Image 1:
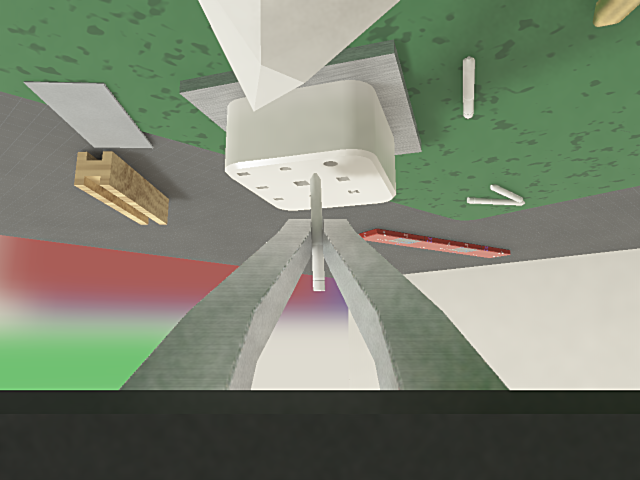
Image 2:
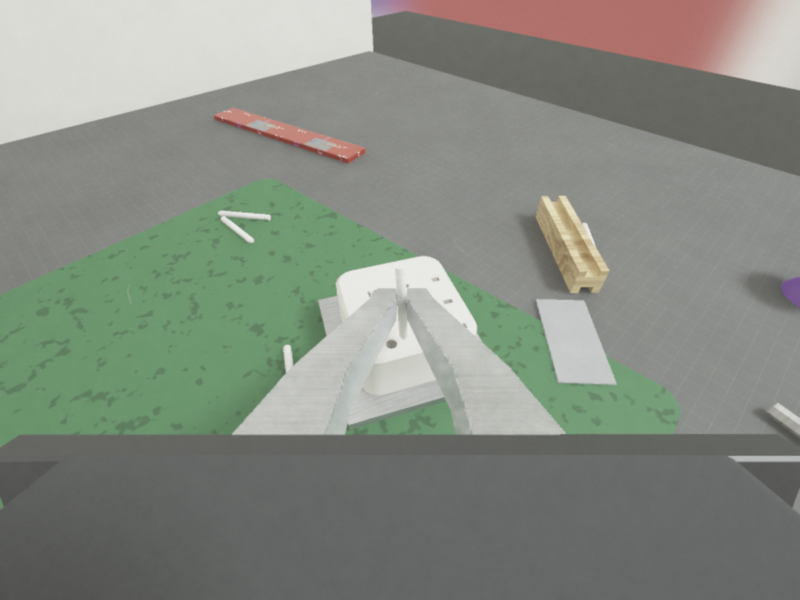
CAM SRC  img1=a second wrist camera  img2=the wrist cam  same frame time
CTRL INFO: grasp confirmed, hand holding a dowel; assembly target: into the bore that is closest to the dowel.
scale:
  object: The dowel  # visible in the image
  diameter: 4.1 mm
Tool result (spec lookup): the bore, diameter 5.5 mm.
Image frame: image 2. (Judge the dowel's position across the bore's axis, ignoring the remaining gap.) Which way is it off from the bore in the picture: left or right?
Right

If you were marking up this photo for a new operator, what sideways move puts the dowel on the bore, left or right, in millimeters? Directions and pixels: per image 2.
Left, 6 mm

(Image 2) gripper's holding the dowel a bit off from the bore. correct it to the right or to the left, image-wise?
to the left

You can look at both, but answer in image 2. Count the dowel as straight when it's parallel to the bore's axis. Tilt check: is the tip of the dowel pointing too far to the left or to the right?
right

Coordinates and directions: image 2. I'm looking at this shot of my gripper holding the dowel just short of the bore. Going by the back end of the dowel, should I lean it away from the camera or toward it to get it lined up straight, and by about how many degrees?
Toward the camera, 2°
